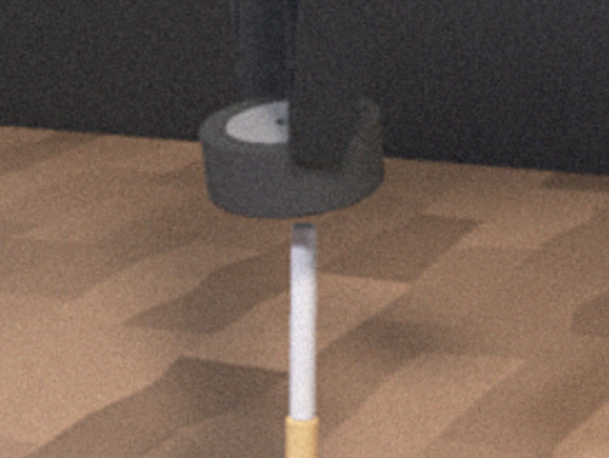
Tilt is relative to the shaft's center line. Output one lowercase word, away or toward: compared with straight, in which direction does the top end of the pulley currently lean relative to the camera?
toward
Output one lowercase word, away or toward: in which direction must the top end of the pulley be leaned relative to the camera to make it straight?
away
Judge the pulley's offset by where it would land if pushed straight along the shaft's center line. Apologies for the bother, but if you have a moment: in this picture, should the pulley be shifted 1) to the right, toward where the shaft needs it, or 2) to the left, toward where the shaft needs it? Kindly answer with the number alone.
1
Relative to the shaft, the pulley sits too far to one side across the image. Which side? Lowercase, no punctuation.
left
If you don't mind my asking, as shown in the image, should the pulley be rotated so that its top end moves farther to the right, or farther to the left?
Its top end should move 6° farther to the right.
